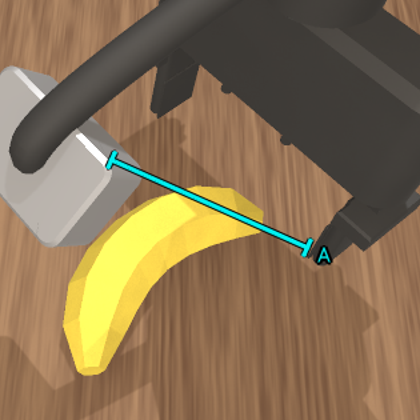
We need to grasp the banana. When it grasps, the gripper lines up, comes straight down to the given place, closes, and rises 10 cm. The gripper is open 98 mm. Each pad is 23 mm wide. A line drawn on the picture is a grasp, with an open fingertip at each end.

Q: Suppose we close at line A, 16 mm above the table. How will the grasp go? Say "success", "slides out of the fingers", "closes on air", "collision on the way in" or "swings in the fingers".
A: slides out of the fingers
